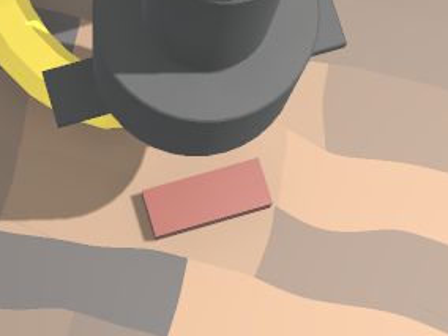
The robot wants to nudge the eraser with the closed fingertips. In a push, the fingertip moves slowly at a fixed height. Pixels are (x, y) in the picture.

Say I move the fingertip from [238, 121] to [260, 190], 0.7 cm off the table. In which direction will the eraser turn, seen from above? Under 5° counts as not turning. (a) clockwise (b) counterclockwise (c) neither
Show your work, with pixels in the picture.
In the picture, it goes mostly down.
The center of mass is at [206, 199].
The push's line passes right of the center of mass.
Pushing down, right of the center of mass, turns it clockwise.
Answer: a
